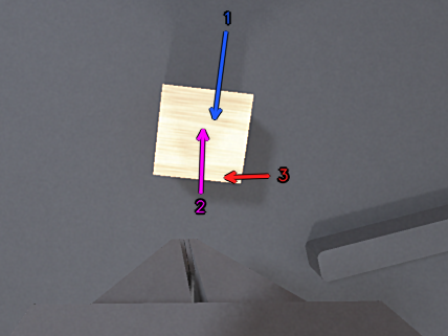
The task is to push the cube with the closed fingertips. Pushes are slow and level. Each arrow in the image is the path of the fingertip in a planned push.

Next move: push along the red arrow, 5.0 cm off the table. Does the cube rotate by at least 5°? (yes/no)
yes
